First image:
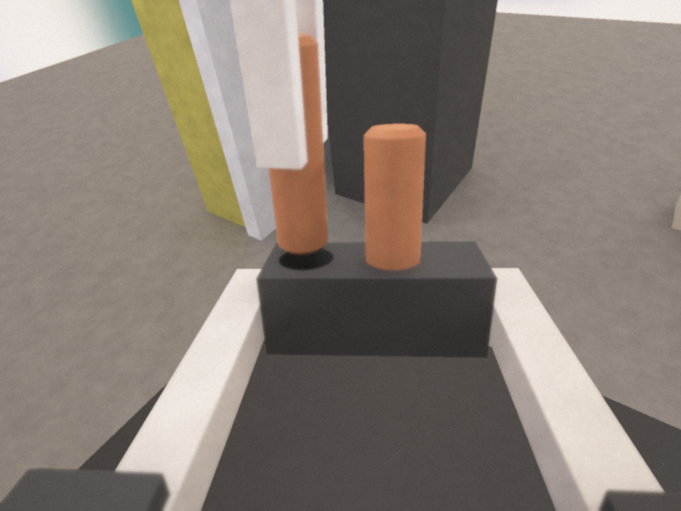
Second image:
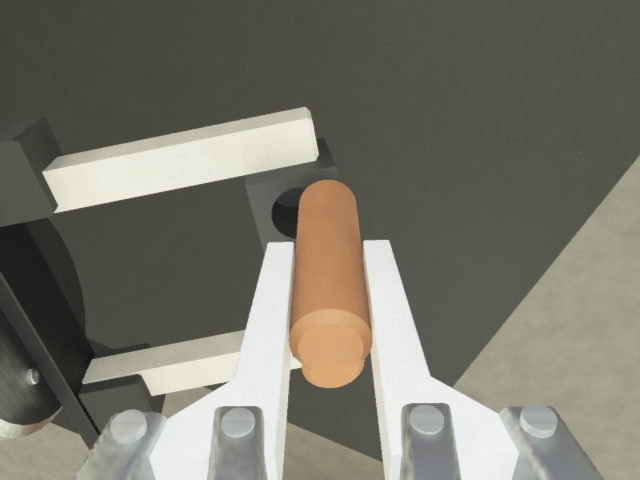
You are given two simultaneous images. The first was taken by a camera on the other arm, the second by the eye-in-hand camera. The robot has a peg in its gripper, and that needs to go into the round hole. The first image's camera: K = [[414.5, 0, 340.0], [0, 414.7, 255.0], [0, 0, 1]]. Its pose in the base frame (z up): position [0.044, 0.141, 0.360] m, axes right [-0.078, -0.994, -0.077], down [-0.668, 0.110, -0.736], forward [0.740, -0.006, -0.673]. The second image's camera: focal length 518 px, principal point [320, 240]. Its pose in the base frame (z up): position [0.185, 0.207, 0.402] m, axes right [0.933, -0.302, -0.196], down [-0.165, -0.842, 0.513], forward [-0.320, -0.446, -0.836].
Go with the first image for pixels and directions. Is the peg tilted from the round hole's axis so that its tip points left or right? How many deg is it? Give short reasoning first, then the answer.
Tip at [303, 244]
20 mm back along its center line: [298, 184]
If it were straight, that would be at [298, 181]
The difference has a component of 0.5 px left
At about 3.48 px/mm, that's 0.5 / 3.48 = 0.1 mm
Its back end leans asin(0.1 / 20) = 0° that way
Final answer: 0 degrees
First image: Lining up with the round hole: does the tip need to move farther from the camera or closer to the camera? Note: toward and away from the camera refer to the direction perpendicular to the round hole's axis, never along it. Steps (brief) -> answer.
The first image: tip at [303, 244], round hole at [306, 258]
The second image: tip at [327, 202], round hole at [300, 213]
Let g be the gap along the axis, d the offset away from the first image's camera, and s the offset to the right in the first image
s ≈ -0.5 mm
In the first image it looks 4.3 mm out along the axis: 0.91 g + 0.41 d = 4.3
In the second image it looks 8.1 mm across the axis (right is positive): 0.98 d + 0.19 s = 8.1
Solving: g = 1.0 mm, d = 8.4 mm
Final answer: Closer
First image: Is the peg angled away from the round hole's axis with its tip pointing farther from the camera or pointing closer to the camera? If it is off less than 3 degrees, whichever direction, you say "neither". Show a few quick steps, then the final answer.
Tip at [303, 244]
20 mm back along its center line: [298, 184]
If it were straight, that would be at [298, 181]
The difference has a component of 2.2 px closer to the camera
At about 0.83 px/mm, that's 2.2 / 0.83 = 2.7 mm
Its back end leans asin(2.7 / 20) = 8° that way, so its tip points farther from the camera
Final answer: Farther
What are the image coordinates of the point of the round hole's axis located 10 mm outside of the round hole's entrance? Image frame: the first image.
[303, 226]
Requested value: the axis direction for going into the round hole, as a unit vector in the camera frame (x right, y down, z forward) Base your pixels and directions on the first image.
[0.04, 0.91, 0.40]
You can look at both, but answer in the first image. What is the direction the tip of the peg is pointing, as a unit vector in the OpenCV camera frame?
[0.03, 0.85, 0.52]
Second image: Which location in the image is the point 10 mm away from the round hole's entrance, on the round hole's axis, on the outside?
[303, 230]
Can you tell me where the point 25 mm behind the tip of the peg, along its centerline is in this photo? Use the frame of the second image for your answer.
[328, 251]
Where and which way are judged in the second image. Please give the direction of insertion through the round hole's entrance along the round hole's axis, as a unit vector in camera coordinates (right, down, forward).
[-0.13, -0.49, 0.87]
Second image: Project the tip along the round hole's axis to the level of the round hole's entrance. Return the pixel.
[327, 201]
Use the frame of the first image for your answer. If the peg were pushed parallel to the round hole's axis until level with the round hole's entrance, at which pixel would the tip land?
[303, 247]
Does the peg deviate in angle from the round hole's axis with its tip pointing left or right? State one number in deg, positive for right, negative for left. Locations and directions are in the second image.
8
